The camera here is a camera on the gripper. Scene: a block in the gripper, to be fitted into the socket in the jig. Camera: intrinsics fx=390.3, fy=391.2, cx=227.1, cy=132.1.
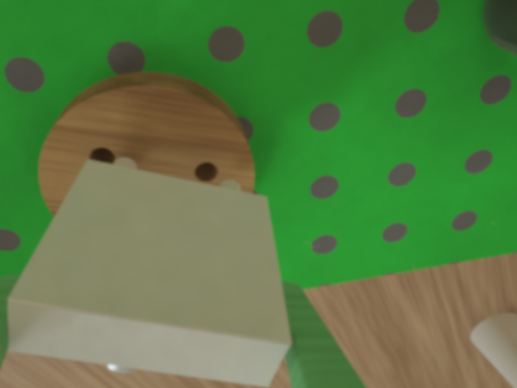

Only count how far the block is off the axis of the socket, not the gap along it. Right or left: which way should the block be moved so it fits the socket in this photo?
left

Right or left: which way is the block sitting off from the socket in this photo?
right

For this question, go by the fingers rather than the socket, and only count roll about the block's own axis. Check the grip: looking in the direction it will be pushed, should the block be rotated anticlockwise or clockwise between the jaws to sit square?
It should be rotated anticlockwise between the jaws.

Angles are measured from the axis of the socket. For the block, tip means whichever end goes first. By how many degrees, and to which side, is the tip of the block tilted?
5° to the right

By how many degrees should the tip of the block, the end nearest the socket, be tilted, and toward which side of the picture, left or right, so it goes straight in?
5° to the left

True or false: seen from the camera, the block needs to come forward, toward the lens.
True

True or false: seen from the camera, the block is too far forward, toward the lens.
False

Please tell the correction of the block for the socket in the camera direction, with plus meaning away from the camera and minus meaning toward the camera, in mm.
-1.3 mm

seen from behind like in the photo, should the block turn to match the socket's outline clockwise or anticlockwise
anticlockwise

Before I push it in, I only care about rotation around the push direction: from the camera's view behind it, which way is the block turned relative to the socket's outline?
Clockwise
